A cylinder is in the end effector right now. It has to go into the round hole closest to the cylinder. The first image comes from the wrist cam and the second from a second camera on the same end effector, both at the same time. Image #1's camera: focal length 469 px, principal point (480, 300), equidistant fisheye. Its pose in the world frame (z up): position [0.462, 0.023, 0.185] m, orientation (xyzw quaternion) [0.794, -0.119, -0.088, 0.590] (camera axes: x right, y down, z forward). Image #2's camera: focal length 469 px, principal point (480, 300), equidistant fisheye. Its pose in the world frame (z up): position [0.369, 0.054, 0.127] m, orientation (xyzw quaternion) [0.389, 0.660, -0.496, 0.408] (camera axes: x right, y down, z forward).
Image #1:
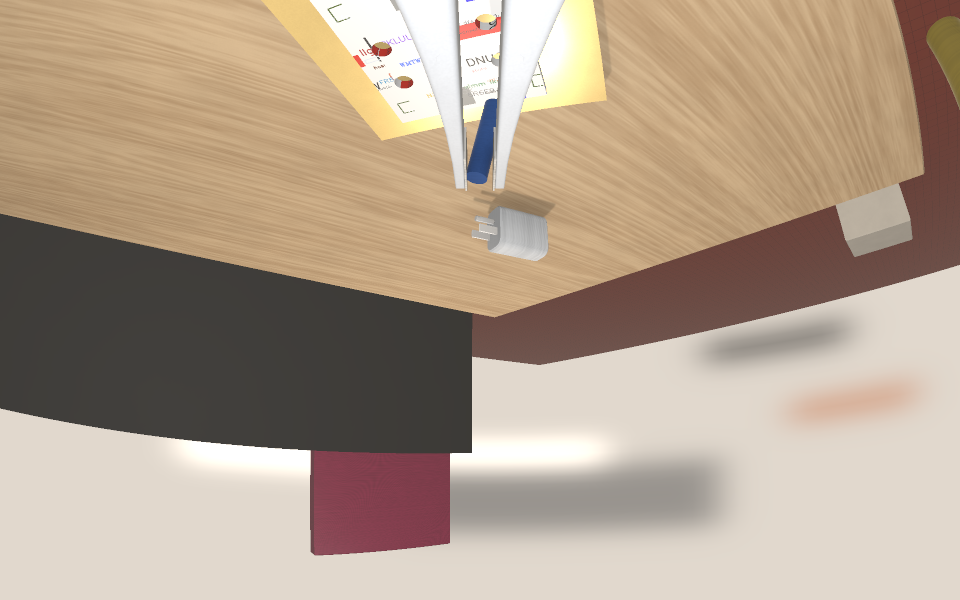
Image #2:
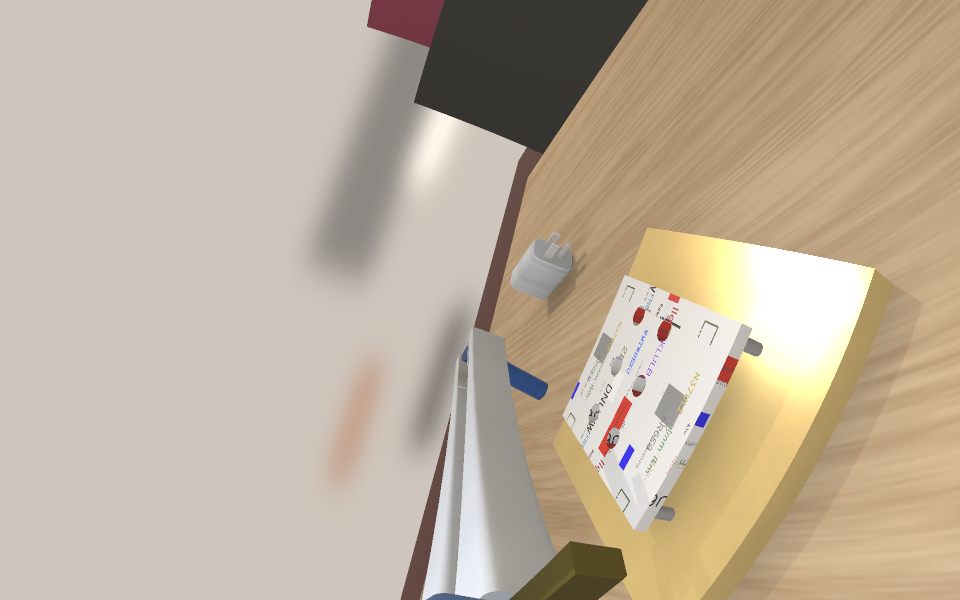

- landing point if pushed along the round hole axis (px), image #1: (493, 59)
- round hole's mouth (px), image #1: (501, 60)
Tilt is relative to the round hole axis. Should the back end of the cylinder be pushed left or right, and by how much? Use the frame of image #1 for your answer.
Right, 11°
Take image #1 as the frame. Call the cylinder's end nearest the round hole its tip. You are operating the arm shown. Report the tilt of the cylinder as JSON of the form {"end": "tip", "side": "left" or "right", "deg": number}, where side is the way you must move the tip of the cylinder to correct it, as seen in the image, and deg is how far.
{"end": "tip", "side": "left", "deg": 11}
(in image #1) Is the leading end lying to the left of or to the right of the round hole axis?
left
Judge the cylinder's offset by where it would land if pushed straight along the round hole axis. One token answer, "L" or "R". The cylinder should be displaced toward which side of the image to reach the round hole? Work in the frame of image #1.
R
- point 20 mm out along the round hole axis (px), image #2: (554, 401)
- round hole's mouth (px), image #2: (593, 413)
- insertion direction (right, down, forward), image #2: [0.93, 0.34, 0.17]
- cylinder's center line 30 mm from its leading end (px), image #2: (482, 359)
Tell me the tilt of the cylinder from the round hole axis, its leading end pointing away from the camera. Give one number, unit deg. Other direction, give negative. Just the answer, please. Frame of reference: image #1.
2
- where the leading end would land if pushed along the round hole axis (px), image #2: (598, 408)
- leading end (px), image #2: (541, 391)
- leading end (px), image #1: (494, 105)
